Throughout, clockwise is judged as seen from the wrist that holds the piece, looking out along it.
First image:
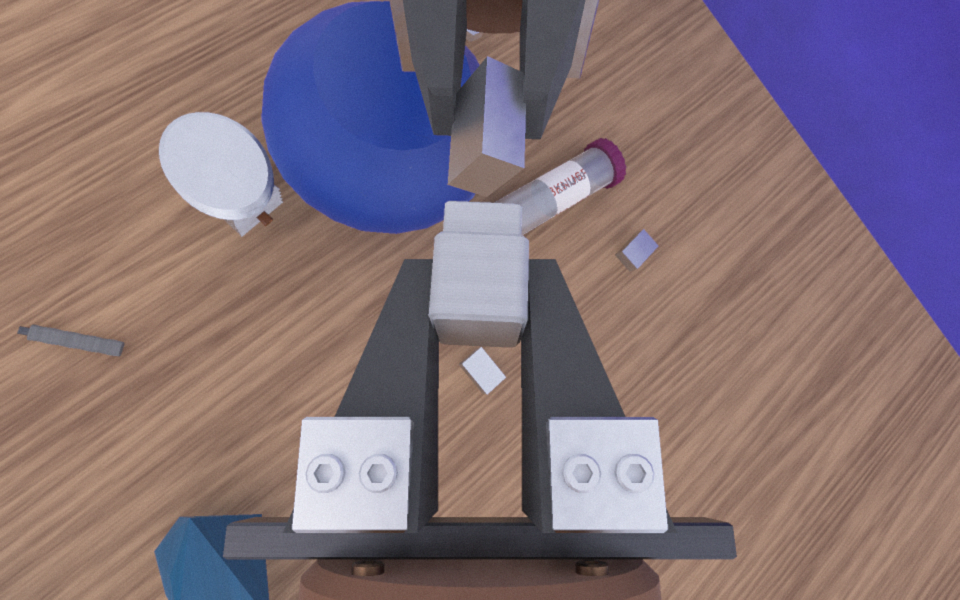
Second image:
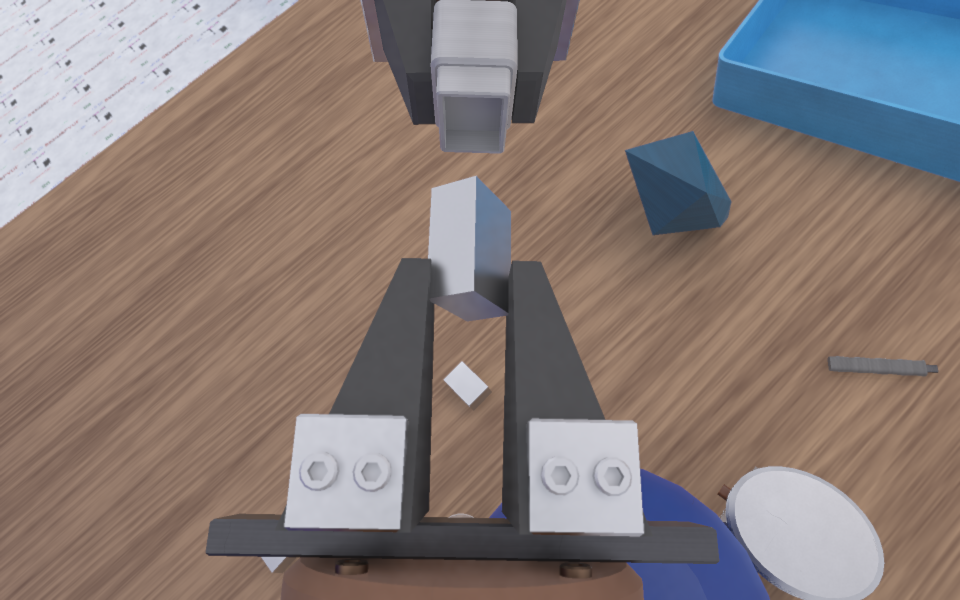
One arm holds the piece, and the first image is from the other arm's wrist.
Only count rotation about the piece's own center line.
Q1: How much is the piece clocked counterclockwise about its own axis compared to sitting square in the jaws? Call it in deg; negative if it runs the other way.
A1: 30
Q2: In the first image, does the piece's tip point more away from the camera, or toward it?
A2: Toward
